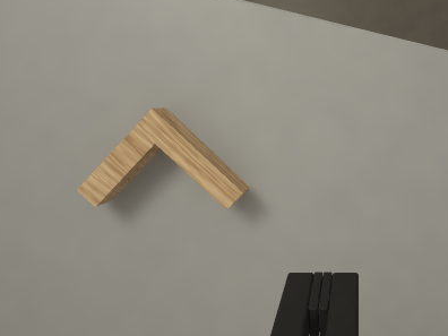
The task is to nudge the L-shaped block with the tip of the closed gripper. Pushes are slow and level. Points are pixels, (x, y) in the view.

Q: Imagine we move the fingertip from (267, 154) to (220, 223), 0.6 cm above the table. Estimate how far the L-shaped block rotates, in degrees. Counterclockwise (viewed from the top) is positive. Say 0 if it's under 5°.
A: -33
